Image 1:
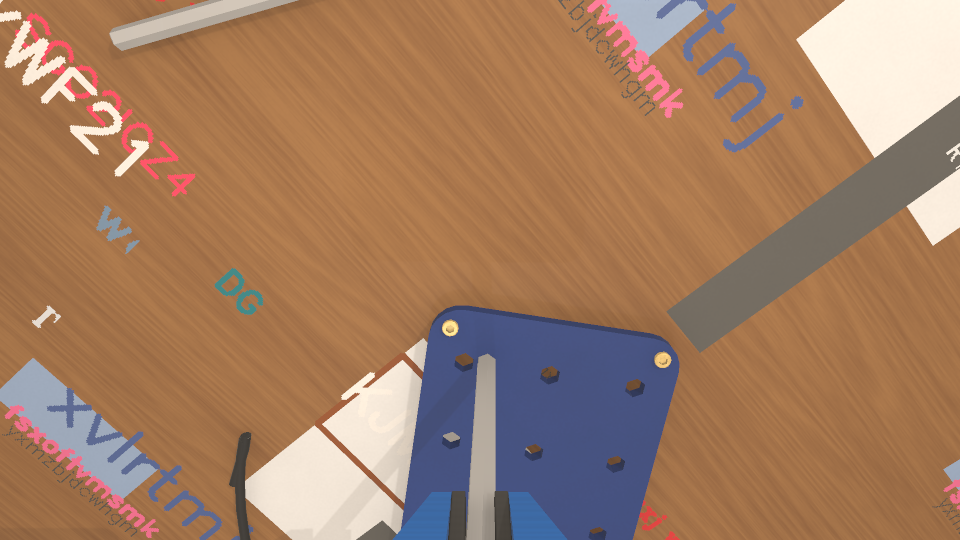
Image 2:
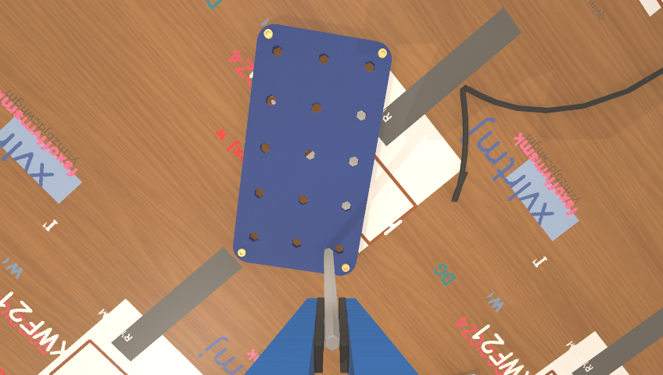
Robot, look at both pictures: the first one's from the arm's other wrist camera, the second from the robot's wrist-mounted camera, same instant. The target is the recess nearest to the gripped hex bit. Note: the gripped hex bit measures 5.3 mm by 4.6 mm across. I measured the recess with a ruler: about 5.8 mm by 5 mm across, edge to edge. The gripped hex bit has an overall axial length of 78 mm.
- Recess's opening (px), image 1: [464, 362]
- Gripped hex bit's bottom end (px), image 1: [486, 362]
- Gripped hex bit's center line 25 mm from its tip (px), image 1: [484, 408]
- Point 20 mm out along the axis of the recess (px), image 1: [460, 398]
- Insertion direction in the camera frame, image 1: [0.01, -0.29, 0.96]
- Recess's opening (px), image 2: [339, 249]
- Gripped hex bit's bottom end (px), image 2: [328, 252]
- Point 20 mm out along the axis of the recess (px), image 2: [340, 263]
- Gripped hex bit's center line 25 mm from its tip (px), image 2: [329, 270]
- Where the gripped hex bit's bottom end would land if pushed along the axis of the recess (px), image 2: [328, 251]
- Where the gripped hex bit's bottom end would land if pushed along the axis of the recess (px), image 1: [486, 359]
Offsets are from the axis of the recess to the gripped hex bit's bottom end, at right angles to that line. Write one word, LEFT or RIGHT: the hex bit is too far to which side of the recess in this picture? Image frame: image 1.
RIGHT
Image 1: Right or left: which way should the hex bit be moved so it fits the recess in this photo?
left
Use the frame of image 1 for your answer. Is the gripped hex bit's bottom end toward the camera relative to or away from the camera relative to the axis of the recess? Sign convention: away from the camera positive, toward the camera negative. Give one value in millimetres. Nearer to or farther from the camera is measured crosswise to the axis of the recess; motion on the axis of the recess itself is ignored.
-1.2
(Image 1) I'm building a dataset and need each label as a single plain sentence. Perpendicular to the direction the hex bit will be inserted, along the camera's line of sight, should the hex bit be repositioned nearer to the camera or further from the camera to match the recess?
It should be repositioned further from the camera.
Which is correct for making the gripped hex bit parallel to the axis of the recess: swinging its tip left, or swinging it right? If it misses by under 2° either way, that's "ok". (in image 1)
ok
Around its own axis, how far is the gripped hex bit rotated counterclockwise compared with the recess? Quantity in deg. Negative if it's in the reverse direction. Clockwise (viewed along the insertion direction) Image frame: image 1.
+1.5
